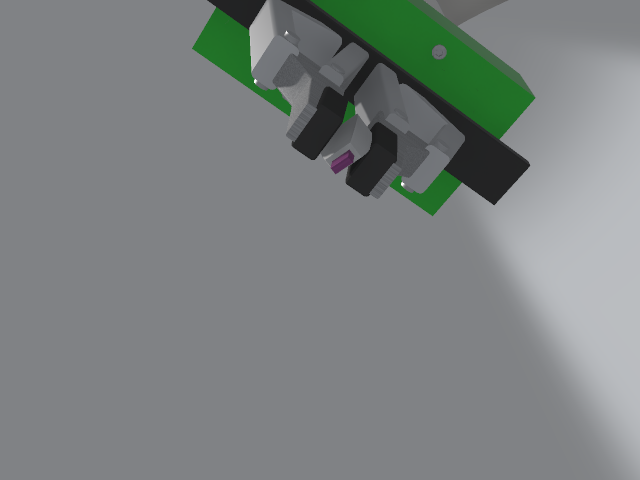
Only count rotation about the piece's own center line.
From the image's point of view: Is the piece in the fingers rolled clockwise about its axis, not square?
yes
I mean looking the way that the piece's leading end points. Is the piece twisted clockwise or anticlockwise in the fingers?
anticlockwise
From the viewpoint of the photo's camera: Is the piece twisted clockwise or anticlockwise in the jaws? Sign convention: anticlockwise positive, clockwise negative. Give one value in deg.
-18
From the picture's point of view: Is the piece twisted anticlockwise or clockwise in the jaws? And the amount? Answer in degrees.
18 degrees clockwise
